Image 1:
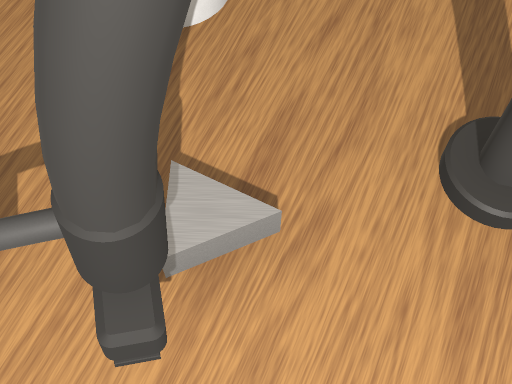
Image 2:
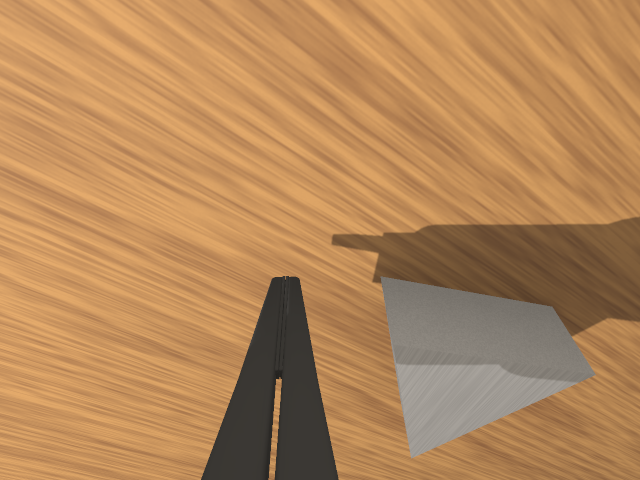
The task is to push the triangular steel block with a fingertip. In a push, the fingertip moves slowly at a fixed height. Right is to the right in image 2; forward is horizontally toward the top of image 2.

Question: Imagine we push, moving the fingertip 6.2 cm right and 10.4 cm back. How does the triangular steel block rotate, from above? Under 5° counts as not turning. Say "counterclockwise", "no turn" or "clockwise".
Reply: counterclockwise
